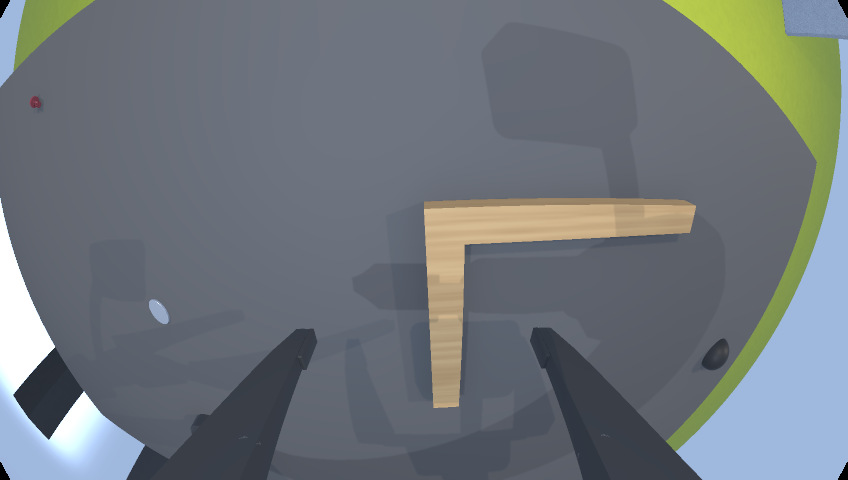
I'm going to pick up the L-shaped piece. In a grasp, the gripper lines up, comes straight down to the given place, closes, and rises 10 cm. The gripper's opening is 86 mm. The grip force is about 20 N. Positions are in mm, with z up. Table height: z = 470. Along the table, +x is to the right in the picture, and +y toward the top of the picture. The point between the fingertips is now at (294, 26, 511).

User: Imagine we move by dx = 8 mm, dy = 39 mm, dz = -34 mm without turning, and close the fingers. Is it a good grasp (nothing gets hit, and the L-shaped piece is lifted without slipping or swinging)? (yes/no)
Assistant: no
